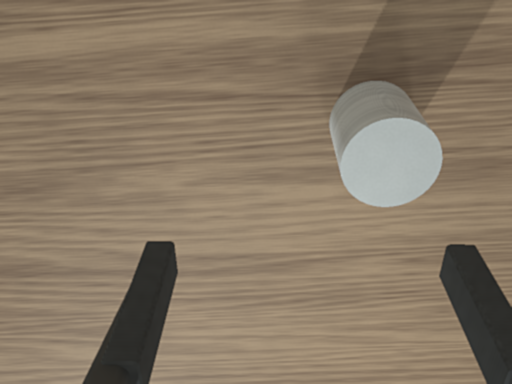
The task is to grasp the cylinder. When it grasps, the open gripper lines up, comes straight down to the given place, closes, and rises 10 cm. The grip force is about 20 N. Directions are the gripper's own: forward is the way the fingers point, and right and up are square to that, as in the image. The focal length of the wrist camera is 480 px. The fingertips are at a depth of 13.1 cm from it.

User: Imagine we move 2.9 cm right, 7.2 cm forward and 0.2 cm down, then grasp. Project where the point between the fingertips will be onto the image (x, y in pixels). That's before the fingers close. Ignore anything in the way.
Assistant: (369, 150)

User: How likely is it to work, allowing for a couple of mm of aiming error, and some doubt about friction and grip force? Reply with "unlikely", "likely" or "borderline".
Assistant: likely

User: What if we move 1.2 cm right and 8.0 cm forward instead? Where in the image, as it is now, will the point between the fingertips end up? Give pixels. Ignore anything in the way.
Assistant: (325, 137)

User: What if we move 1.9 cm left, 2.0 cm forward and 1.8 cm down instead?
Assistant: (242, 262)

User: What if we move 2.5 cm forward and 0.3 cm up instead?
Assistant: (303, 201)

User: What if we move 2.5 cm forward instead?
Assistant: (303, 208)

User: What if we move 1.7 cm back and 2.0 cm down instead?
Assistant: (308, 360)

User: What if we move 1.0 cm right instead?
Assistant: (346, 259)

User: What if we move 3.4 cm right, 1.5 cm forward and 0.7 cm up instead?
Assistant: (424, 209)

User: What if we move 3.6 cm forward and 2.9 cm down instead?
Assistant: (299, 258)
